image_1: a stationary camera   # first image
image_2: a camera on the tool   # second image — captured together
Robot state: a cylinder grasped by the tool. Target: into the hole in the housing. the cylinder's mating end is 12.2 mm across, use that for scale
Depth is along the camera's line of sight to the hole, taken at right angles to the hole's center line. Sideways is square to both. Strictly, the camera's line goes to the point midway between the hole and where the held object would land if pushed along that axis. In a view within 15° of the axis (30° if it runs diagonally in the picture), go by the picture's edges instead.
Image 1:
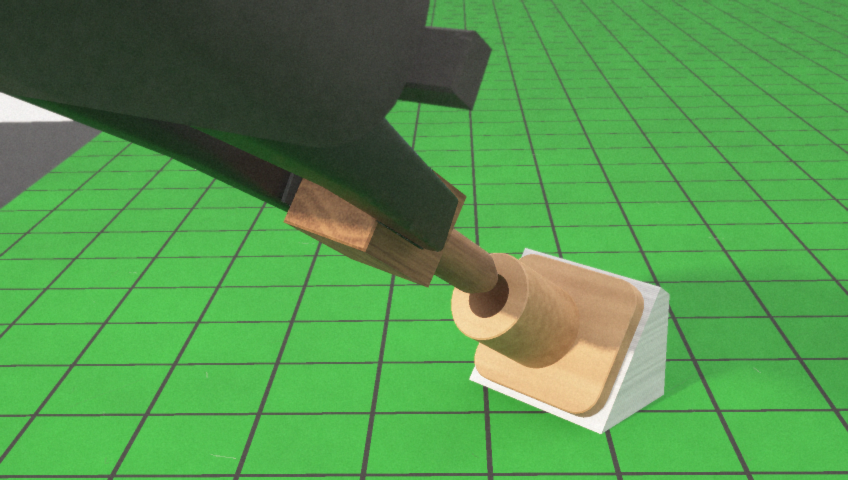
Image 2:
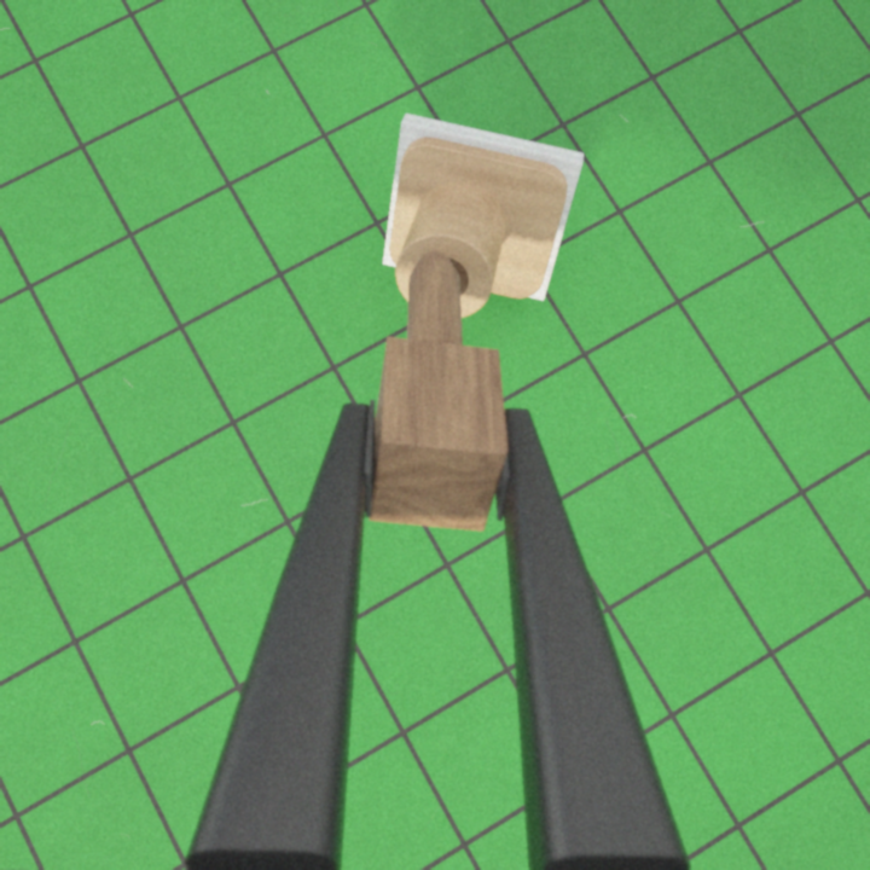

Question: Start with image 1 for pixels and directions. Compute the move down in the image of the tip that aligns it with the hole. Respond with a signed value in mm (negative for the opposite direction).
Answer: 3.4
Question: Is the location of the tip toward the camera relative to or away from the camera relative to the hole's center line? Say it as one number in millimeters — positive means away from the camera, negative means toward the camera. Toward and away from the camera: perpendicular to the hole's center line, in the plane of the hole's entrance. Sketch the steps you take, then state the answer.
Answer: Image 1: tip at [484, 278], hole at [488, 295]
Image 2: tip at [434, 264], hole at [443, 278]
Let g be the gap along the axis, d the offset away from image 1's camera, and s the offset downward in image 1
s ≈ -3.4 mm
In image 1 it looks 3.2 mm out along the axis: 0.62 g + 0.78 d + 0.01 s = 3.2
In image 2 it looks -3.2 mm across the axis (right is positive): -1.0 d - 0.08 s = -3.2
Solving: g = 0.8 mm, d = 3.5 mm
Answer: 3.5
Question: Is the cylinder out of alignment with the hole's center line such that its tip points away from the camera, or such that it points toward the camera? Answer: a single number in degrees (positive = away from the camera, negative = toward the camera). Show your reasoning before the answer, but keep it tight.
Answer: If it were straight, the cylinder would be seen about 39° from end-on
It's seen about 29° from end-on
Its rear end leans 39 - 29 = 10° toward the camera, so its tip points away from the camera
Answer: 10
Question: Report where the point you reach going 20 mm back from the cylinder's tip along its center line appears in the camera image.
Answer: [452, 257]
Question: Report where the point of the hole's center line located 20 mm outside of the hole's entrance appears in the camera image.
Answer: [445, 269]
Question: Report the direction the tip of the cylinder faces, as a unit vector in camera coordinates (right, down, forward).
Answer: [0.45, 0.29, 0.84]
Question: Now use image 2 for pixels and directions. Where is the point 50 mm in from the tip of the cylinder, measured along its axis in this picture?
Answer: [435, 404]
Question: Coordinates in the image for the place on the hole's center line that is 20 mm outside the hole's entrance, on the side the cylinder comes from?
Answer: [429, 325]
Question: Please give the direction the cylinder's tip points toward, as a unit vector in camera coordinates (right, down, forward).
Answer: [0.00, -0.70, 0.71]
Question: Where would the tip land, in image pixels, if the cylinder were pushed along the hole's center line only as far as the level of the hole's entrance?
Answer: [434, 262]
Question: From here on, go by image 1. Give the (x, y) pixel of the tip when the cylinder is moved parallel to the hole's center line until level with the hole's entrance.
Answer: [486, 279]
